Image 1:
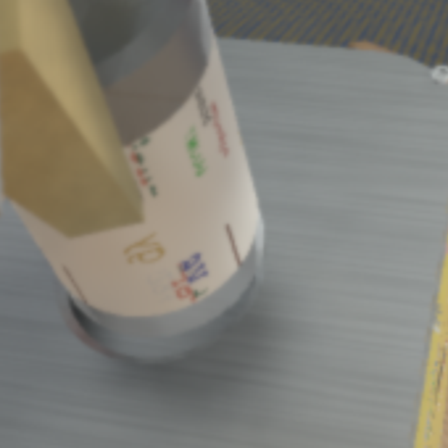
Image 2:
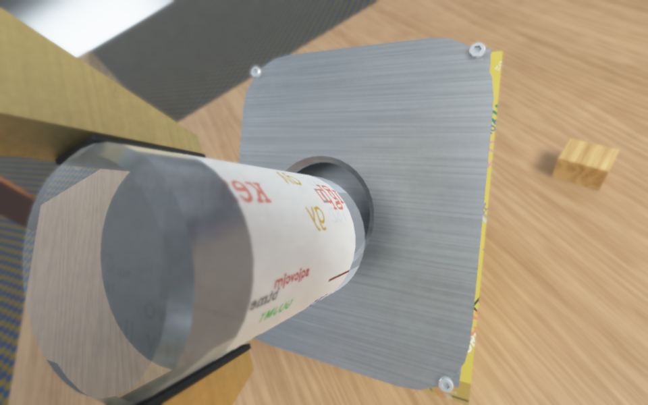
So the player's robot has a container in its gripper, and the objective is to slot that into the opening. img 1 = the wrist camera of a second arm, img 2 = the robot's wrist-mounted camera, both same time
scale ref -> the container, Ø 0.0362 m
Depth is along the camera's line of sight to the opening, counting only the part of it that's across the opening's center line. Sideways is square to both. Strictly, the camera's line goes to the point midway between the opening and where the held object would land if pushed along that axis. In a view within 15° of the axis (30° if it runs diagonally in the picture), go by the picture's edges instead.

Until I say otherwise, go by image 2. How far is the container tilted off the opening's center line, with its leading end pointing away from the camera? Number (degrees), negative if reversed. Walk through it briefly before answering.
Leading end at [310, 235]
50 mm back along its center line: [176, 258]
If it were straight, that would be at [176, 258]
The difference has a component of 0.0 px away from the camera
At about 4.08 px/mm, that's 0.0 / 4.08 = 0.0 mm
Its rear end leans asin(0.0 / 50) = 0° that way
=> 0
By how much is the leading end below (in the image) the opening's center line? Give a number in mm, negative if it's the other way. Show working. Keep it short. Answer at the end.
Leading end at [310, 235], opening at [317, 214]
Gap along the axis ≈ 15.9 mm
Pushed straight in, it lands at [332, 231]
Its miss has a component of 18.6 px down in the image
Scale that way ≈ 2.84 px/mm
Offset = 18.6 / 2.84 = 6.5 mm
=> 6.5
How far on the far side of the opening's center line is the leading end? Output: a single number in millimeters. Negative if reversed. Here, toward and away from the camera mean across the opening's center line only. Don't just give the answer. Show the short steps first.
Image 2: leading end at [310, 235], opening at [317, 214]
Image 1: leading end at [164, 250], opening at [158, 264]
Let g be the gap along the axis, d the offset away from image 2's camera, and s the offset downward in image 2
s ≈ 6.6 mm
In image 2 it looks 2.3 mm out along the axis: 0.45 g + 0.89 d - 0.05 s = 2.3
In image 1 it looks 1.9 mm across the axis (right is positive): -0.91 d - 0.41 s = 1.9
Solving: g = 15.9 mm, d = -5.1 mm
=> -5.1
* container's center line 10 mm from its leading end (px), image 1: [151, 220]
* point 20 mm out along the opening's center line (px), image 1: [133, 208]
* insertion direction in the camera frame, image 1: [0.11, 0.50, 0.86]
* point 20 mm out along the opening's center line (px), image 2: [287, 216]
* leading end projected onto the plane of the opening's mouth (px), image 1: [183, 292]
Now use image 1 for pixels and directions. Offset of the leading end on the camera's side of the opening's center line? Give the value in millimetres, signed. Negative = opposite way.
8.1
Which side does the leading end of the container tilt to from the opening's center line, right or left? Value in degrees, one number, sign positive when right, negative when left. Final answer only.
0
